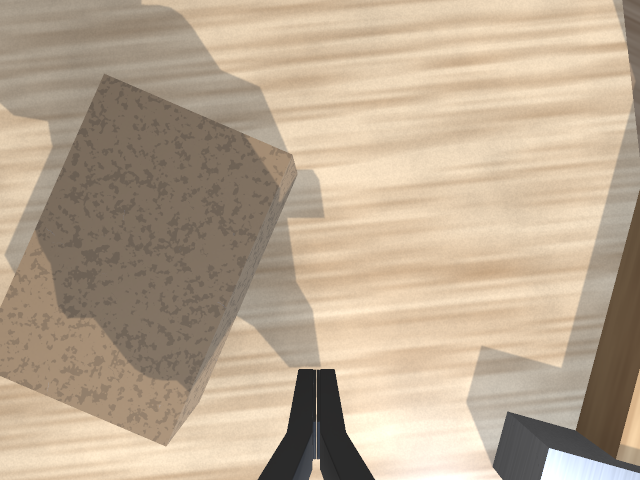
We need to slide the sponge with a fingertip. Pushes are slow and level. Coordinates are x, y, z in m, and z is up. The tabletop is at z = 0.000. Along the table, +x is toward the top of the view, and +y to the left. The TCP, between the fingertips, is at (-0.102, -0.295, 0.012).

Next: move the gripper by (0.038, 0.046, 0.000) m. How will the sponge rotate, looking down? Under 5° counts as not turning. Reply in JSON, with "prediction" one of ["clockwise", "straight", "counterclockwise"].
{"prediction": "straight"}
